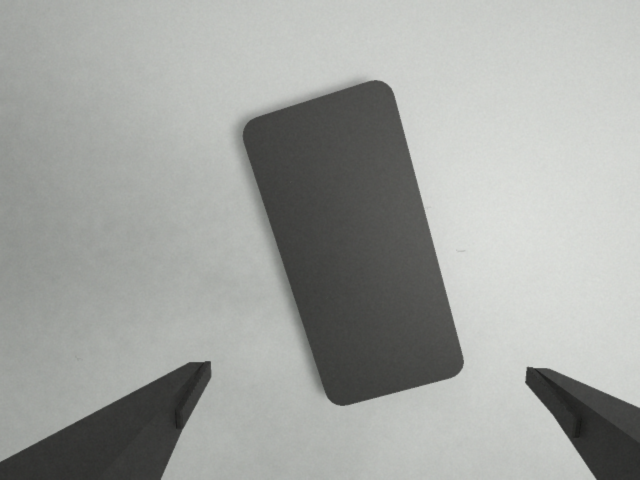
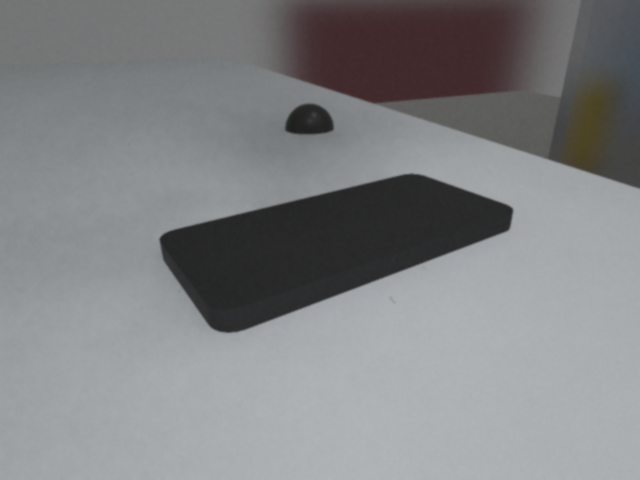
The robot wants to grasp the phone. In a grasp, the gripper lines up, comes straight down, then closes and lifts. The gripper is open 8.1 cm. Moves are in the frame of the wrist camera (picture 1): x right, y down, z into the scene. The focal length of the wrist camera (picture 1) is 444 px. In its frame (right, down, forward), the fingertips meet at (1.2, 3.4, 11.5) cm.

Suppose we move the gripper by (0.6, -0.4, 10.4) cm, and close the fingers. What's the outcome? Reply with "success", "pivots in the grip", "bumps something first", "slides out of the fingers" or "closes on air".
bumps something first

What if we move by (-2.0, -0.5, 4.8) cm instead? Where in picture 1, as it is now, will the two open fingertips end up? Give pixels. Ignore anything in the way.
(189, 317) and (410, 320)

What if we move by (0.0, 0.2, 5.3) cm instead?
(245, 334) and (459, 337)
